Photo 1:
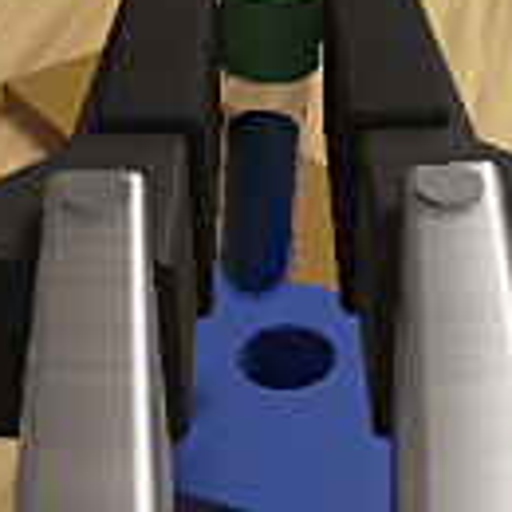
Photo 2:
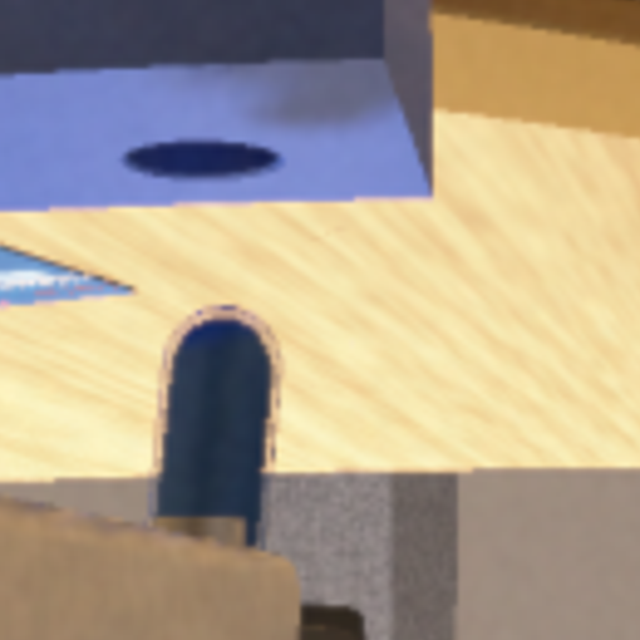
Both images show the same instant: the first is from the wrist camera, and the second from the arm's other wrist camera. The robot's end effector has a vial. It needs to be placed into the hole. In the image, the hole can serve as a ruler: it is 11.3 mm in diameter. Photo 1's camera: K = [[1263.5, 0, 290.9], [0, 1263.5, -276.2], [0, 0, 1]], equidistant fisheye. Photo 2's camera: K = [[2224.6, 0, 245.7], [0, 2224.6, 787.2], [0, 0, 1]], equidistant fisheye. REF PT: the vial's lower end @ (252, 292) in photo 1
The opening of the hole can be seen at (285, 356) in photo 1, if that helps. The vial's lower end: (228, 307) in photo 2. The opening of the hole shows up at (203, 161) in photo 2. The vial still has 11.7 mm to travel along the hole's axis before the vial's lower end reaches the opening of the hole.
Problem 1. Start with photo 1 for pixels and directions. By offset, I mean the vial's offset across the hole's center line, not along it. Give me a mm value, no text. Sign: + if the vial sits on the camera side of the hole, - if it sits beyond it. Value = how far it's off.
2.0
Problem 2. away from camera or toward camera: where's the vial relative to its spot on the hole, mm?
toward camera, 2.0 mm
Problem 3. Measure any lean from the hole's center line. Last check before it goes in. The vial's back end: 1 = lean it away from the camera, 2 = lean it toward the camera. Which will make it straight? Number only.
1
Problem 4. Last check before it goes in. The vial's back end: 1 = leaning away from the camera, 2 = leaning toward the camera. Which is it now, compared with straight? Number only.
2
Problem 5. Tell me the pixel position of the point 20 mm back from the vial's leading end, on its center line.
(262, 148)
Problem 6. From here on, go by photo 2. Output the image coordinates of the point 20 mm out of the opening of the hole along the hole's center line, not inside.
(200, 429)
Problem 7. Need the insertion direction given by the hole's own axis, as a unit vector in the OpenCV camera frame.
[0.01, -1.00, -0.03]
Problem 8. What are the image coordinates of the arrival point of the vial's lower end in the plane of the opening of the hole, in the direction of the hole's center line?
(229, 149)
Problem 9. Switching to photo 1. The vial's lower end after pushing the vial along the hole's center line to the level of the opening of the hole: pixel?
(255, 367)
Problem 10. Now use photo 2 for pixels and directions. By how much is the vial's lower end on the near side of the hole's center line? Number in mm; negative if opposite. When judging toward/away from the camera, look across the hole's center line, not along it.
3.5
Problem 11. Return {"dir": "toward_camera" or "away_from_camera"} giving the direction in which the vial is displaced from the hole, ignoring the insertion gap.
{"dir": "toward_camera"}
